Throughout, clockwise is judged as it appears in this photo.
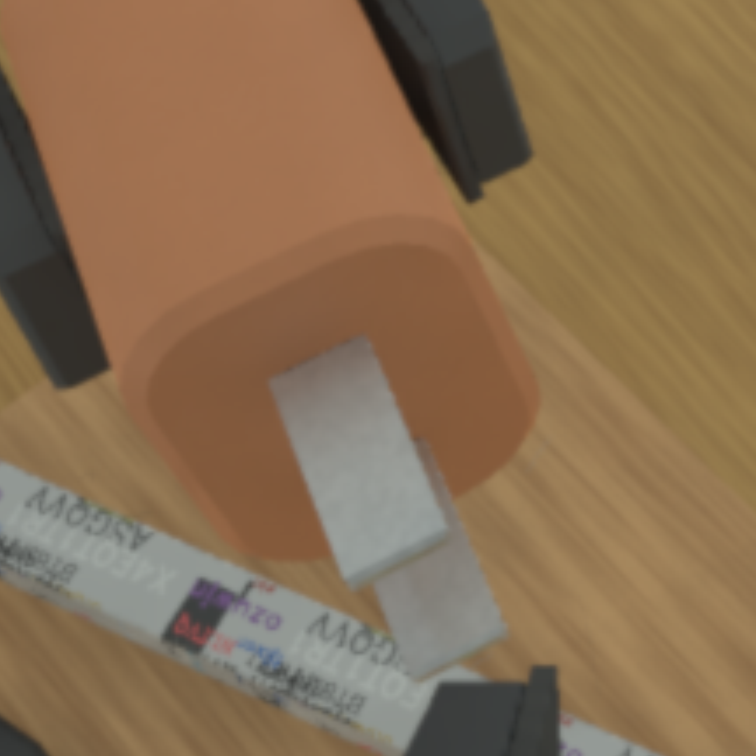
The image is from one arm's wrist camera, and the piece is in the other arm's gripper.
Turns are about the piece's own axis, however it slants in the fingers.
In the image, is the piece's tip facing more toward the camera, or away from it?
toward
